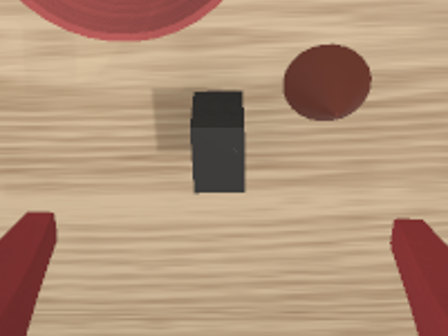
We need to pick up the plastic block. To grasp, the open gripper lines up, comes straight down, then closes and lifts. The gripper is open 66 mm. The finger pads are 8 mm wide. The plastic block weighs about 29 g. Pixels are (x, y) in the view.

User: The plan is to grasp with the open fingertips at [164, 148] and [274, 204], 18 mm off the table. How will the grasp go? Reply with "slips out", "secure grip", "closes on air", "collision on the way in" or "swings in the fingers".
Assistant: slips out
